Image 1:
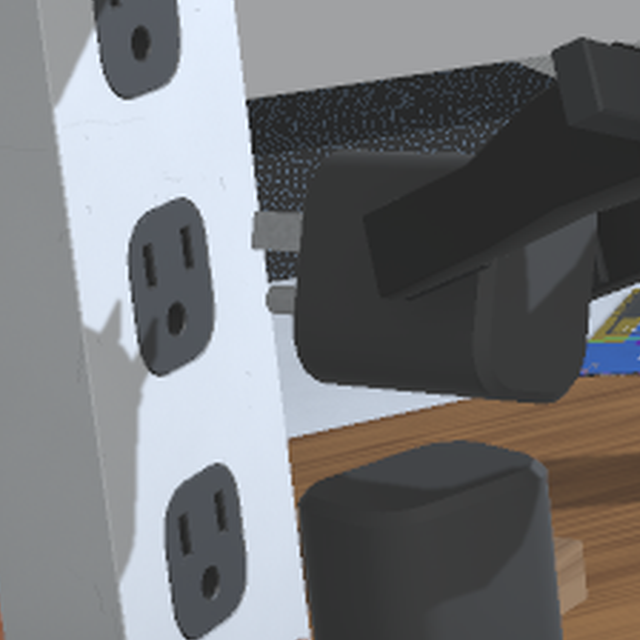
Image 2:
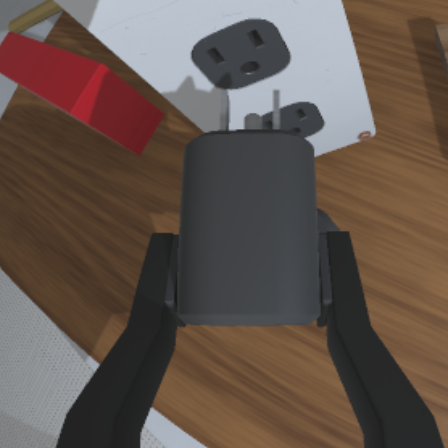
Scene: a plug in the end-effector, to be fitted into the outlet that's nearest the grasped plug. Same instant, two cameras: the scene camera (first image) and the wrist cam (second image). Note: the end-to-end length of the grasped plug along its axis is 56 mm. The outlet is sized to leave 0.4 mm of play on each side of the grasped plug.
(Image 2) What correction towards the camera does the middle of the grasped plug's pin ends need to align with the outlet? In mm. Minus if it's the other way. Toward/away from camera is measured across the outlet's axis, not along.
-3.9

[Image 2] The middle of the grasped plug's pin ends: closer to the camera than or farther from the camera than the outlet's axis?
Closer

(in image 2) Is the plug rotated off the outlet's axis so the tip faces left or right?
Right

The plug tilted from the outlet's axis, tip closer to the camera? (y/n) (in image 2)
Yes

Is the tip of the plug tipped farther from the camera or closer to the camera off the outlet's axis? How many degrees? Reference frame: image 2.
3° closer

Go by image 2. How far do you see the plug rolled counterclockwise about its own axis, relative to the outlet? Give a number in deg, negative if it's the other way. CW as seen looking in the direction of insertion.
-19

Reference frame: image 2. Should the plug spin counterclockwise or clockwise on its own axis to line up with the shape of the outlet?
Counterclockwise
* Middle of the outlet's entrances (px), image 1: (172, 286)
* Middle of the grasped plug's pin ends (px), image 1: (276, 264)
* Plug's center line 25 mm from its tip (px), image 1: (392, 271)
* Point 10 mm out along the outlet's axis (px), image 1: (223, 287)
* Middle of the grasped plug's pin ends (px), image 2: (251, 105)
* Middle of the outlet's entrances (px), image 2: (242, 57)
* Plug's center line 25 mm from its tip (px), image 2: (250, 196)
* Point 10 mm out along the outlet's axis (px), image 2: (248, 83)
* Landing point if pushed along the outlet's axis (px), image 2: (238, 49)
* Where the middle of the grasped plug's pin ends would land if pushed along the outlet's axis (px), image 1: (170, 263)
